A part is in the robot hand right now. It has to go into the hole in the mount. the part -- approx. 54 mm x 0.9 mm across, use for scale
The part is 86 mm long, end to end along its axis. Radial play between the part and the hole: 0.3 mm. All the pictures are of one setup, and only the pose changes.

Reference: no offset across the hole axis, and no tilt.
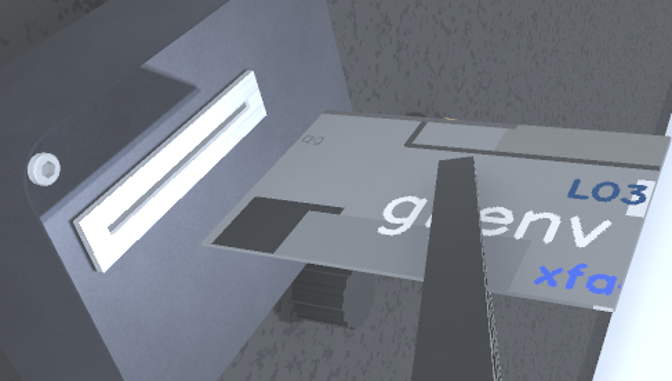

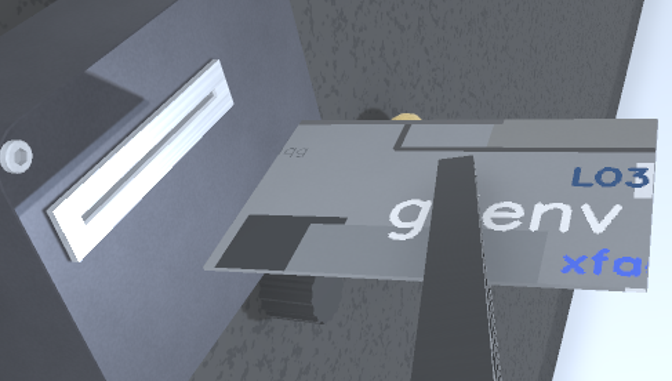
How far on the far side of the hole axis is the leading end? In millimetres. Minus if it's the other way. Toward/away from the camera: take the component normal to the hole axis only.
-3.1

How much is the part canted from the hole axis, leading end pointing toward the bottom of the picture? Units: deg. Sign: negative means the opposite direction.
2

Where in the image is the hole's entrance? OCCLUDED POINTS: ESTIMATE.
(156,149)

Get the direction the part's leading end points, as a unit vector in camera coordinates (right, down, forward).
[-0.96, -0.01, 0.28]

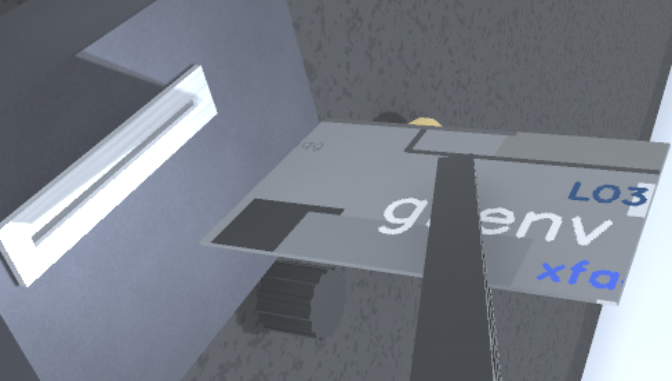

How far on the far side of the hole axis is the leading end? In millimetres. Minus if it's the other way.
18.4

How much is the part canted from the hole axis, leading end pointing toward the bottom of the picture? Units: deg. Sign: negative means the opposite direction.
0

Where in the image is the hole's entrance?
(123,163)

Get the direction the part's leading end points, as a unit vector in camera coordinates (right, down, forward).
[-0.92, -0.09, 0.38]
